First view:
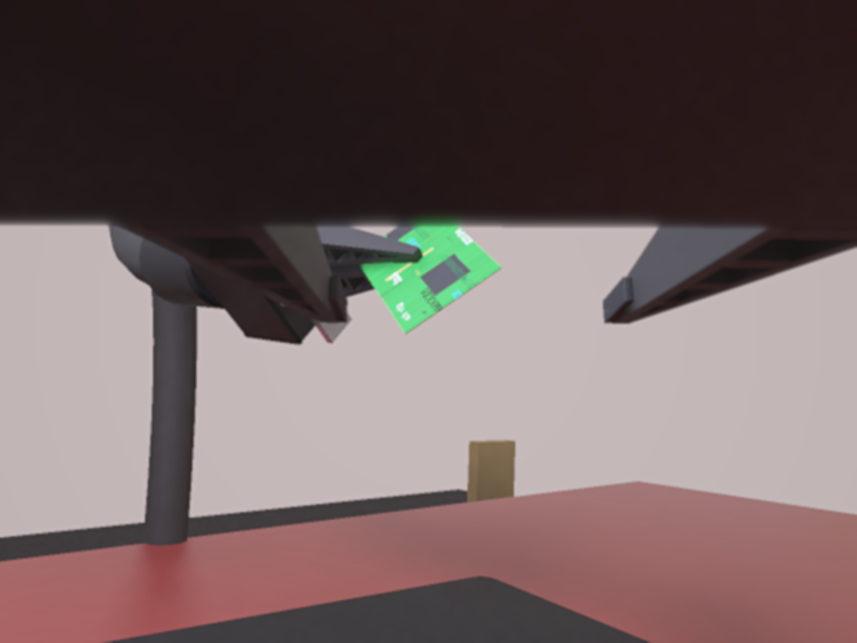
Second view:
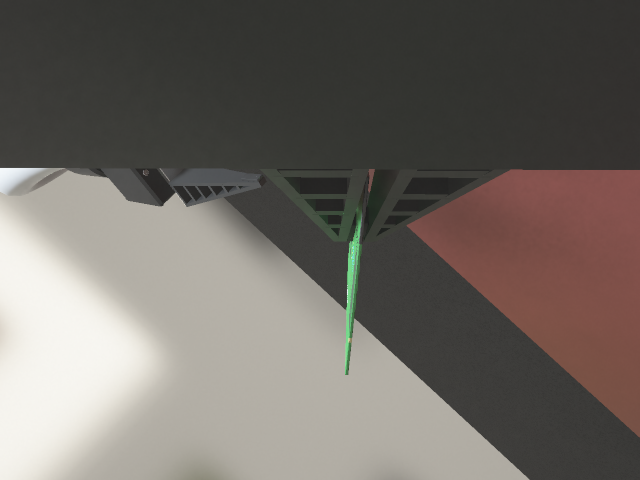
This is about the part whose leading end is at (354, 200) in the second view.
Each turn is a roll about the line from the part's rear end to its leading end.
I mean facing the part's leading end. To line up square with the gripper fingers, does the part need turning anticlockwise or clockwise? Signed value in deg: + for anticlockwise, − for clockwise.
-4

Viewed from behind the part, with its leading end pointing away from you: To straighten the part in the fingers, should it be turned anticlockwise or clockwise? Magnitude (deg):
4 degrees anticlockwise

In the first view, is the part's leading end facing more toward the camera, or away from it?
Toward

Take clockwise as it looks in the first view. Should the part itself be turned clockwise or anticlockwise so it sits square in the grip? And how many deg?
4 degrees clockwise

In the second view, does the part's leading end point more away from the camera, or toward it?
Away
